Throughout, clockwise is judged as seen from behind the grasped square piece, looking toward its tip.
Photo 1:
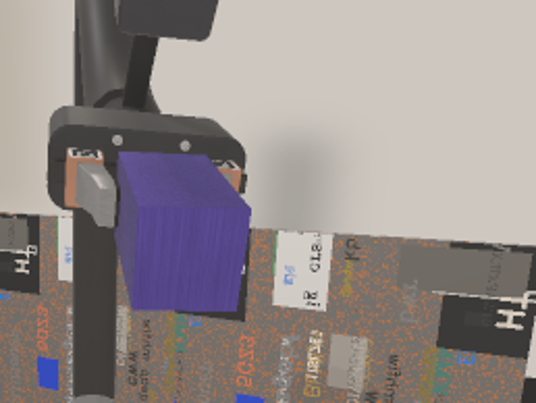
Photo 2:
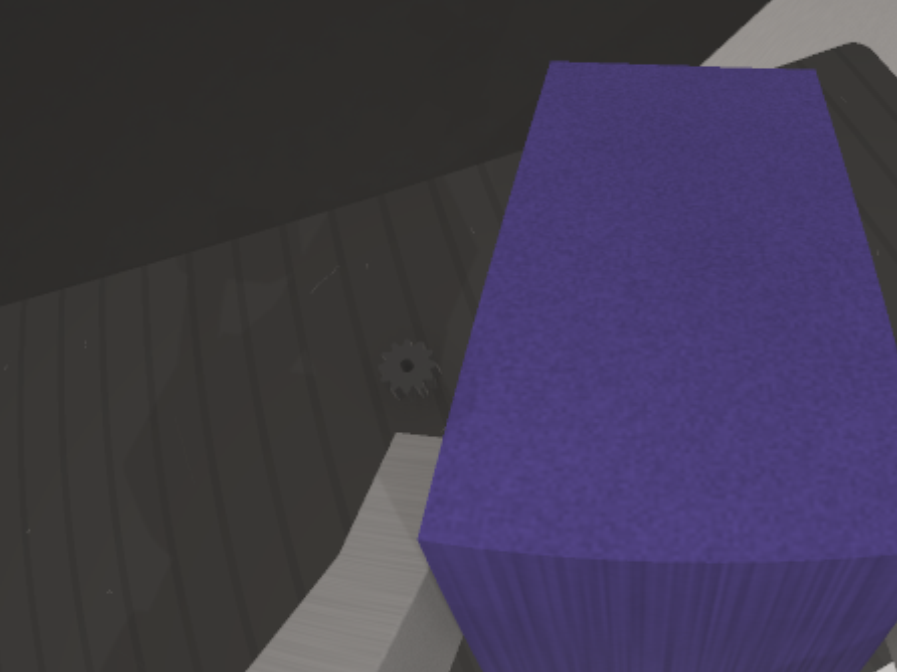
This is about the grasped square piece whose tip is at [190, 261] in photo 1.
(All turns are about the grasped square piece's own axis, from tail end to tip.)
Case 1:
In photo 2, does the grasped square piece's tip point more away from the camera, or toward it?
Away
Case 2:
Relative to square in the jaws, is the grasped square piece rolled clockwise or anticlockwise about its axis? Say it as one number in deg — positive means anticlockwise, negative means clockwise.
-2
